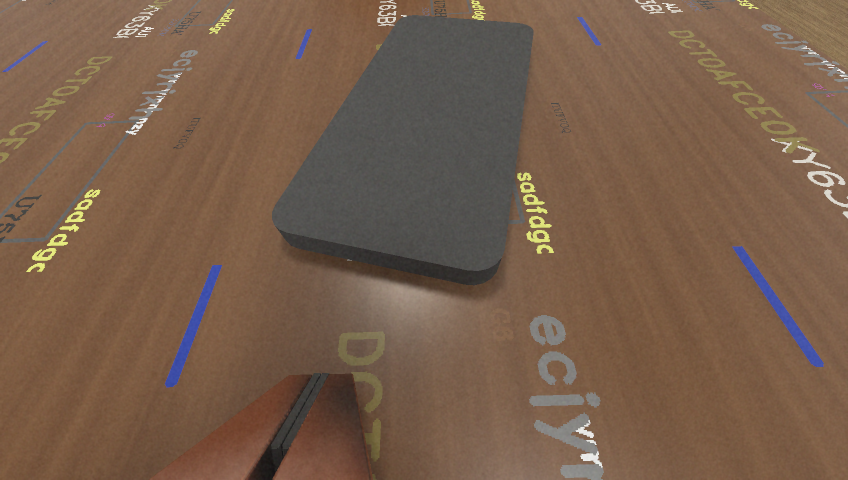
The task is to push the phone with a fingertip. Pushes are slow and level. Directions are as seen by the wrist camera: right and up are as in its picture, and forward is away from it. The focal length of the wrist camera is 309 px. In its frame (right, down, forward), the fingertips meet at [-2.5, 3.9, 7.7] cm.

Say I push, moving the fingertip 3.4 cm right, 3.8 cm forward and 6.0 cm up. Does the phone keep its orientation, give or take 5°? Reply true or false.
false

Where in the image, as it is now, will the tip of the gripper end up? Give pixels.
[448, 185]

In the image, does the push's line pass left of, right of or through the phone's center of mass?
Right of it

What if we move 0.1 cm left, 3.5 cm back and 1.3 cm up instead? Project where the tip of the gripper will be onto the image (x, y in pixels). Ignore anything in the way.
[236, 436]

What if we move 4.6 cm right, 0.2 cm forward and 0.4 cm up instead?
[505, 379]
